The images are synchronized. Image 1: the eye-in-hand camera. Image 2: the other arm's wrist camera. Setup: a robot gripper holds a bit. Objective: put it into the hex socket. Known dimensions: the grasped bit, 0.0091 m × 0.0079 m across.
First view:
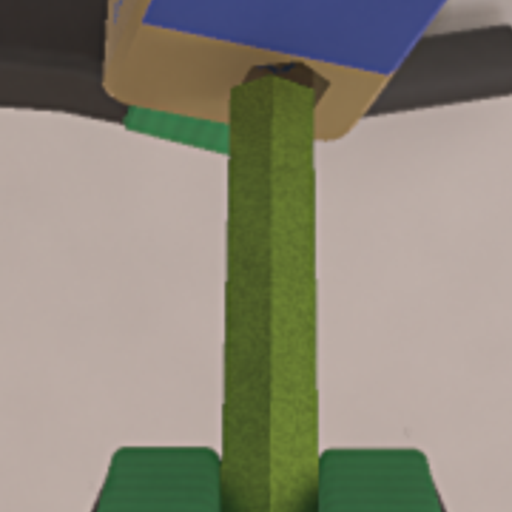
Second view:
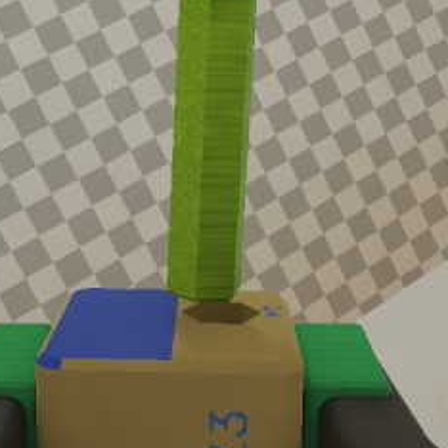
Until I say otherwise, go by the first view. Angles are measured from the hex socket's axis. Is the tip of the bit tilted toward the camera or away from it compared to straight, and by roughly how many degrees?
Toward the camera, 2.1°
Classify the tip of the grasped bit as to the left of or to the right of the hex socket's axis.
left
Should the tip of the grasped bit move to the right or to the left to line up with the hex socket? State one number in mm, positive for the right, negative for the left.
1.2
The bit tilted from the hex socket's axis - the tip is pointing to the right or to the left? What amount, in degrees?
right, 0.8°
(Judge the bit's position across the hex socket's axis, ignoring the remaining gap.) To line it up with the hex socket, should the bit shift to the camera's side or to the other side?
the other side
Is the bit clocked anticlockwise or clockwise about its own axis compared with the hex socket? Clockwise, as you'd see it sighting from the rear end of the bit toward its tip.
anticlockwise
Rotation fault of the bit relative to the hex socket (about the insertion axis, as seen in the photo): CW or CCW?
CCW
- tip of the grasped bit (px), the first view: [271, 97]
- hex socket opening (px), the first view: [283, 88]
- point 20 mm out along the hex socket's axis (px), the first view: [286, 267]
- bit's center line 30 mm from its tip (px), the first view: [269, 393]
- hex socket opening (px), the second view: [221, 312]
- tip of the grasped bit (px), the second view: [203, 292]
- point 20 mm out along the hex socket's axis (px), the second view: [223, 148]
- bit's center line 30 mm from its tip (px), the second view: [216, 37]
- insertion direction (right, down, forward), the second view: [0.00, 0.99, 0.16]
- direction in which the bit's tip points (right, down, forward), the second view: [-0.04, 0.99, 0.16]
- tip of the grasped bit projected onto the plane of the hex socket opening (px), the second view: [203, 317]
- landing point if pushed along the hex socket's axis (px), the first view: [271, 72]
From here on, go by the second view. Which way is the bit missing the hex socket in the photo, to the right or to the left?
It's missing it to the left.
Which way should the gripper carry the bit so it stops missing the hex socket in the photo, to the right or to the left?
It should carry it to the right.
